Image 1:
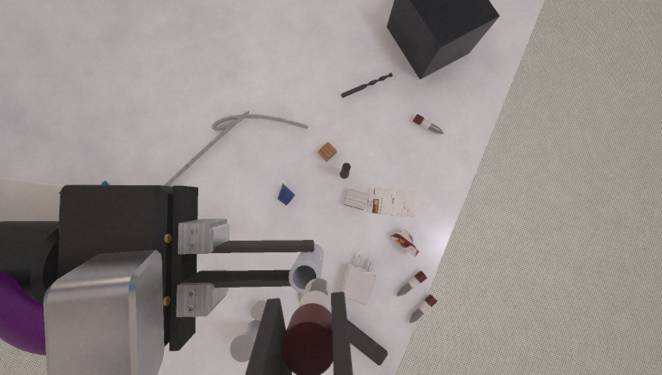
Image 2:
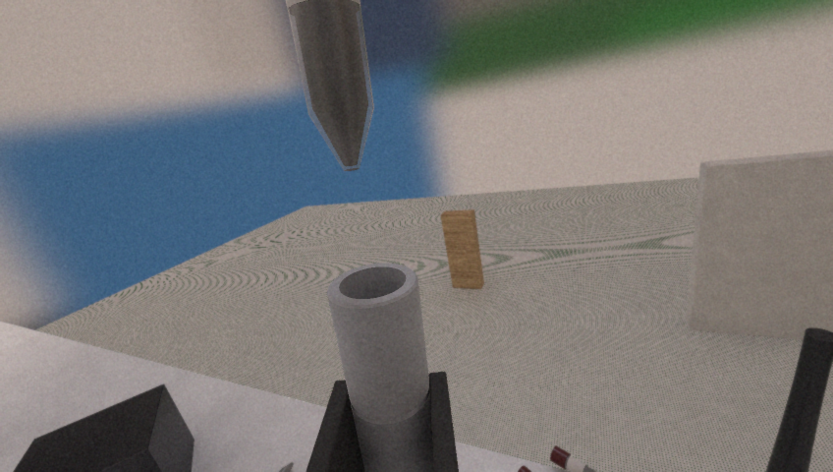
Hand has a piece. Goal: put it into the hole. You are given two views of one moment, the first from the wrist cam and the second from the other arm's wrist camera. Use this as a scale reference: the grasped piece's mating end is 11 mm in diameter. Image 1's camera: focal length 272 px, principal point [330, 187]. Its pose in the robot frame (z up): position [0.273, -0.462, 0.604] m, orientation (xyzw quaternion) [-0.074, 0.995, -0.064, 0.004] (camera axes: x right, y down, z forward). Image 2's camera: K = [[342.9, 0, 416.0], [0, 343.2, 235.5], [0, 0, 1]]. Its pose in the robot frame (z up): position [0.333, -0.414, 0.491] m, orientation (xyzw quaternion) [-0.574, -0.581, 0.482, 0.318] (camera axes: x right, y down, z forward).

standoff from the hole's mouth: 18.3 mm
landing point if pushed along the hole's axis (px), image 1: [321, 272]
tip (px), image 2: [351, 169]
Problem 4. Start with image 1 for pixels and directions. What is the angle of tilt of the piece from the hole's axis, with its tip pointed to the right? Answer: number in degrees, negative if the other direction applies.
0
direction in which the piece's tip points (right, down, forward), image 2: [0.10, 0.93, 0.35]
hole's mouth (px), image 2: [372, 281]
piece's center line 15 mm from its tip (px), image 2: [336, 77]
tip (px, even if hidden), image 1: [319, 284]
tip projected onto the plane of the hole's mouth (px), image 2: [366, 262]
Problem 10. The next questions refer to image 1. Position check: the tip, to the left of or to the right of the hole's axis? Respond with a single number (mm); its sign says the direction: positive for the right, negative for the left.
7.5
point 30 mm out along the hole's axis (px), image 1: [296, 299]
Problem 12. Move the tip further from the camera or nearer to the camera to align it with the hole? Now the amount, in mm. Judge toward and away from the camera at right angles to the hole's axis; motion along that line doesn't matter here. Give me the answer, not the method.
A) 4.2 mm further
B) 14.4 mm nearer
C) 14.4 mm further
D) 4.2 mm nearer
A
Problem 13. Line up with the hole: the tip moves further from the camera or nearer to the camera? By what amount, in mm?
4.2 mm further
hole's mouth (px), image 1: [304, 277]
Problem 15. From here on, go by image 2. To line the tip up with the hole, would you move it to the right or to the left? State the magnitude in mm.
0.5 mm right
